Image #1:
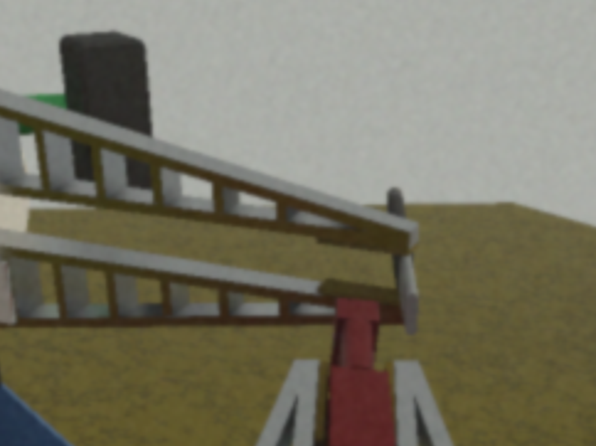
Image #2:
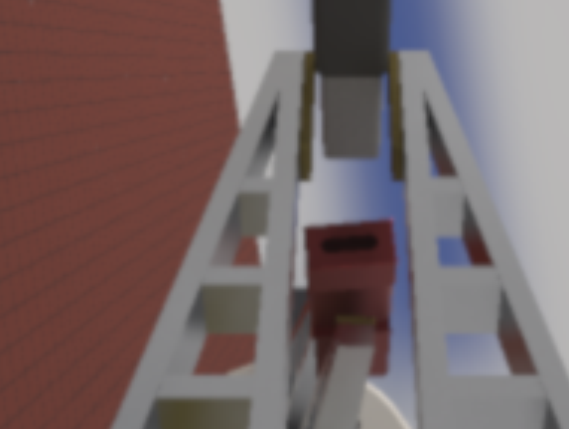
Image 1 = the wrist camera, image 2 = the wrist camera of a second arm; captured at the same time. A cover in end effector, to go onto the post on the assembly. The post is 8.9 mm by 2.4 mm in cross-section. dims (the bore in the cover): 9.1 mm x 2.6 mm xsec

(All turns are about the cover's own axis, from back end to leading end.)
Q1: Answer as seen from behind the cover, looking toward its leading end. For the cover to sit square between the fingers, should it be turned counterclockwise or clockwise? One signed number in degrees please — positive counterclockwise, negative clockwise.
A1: 5
